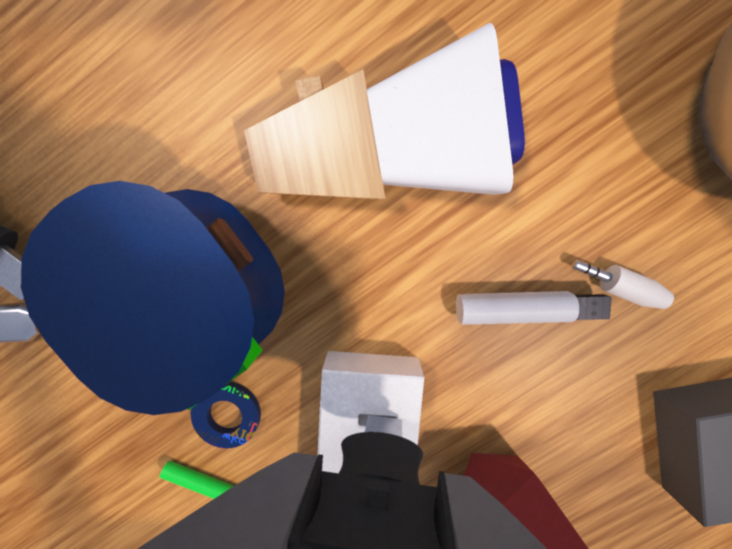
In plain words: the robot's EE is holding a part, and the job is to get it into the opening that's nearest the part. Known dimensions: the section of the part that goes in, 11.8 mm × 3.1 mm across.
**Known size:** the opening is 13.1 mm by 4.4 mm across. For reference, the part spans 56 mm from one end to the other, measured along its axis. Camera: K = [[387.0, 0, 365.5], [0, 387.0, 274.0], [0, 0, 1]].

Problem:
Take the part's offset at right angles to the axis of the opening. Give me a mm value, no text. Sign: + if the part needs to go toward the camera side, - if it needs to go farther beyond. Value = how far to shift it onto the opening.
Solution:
-1.0
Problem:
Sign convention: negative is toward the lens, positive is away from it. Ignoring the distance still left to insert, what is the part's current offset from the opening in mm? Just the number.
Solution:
-1.0
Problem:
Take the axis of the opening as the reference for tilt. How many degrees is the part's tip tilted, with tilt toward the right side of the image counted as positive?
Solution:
4.7°
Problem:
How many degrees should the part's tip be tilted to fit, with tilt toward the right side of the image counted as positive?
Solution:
-4.7°
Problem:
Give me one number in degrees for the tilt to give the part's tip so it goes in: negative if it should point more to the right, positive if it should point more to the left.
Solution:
+4.7°
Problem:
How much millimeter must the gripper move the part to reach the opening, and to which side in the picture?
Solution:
2.5 mm to the left
